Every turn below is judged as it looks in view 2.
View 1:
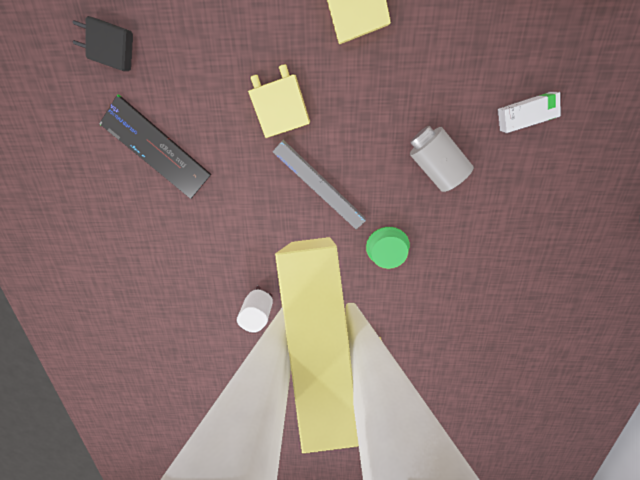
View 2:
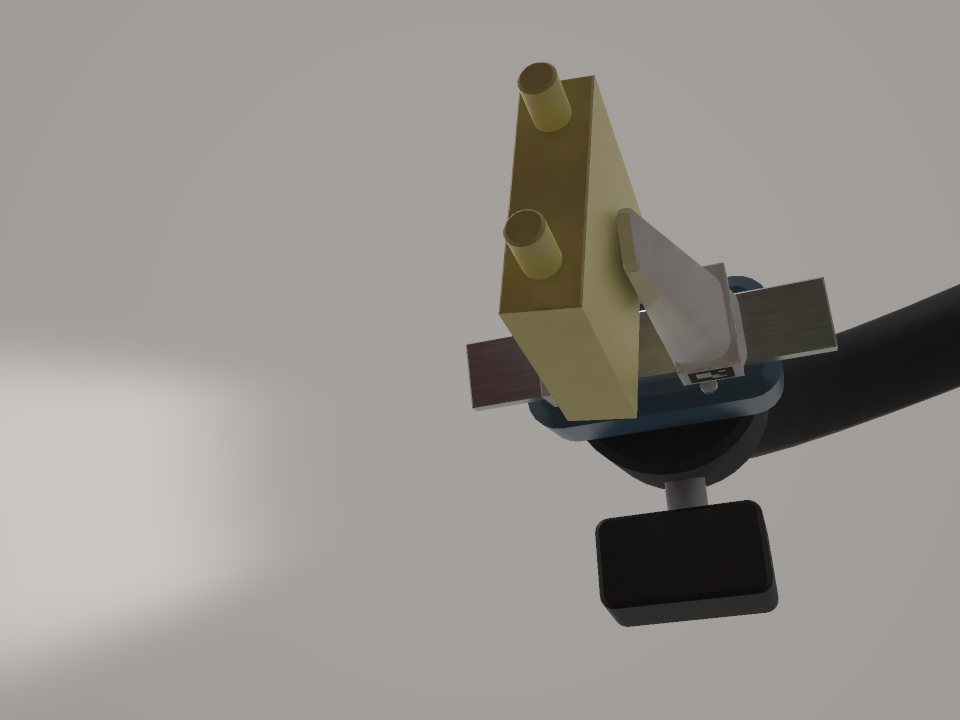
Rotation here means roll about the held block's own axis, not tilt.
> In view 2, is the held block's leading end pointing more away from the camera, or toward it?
toward
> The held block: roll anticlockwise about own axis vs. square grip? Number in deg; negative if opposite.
-7
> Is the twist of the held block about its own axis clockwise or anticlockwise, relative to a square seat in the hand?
clockwise
